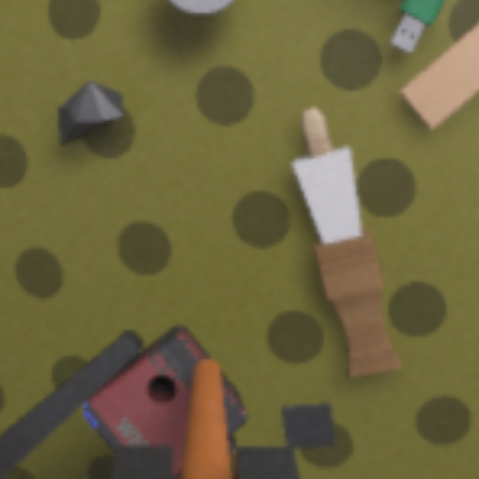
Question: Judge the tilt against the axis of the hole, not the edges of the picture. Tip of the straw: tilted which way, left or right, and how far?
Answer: 2° to the right
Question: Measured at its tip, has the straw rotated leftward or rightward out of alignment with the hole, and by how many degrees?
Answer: Rightward, 2°
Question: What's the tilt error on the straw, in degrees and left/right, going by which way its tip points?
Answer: 2° right
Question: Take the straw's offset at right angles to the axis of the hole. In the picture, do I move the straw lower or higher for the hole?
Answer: Move it lower in the picture.
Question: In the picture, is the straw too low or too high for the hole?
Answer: It's too high in the picture.
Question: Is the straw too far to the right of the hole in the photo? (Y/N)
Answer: Y
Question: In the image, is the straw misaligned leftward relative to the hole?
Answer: No
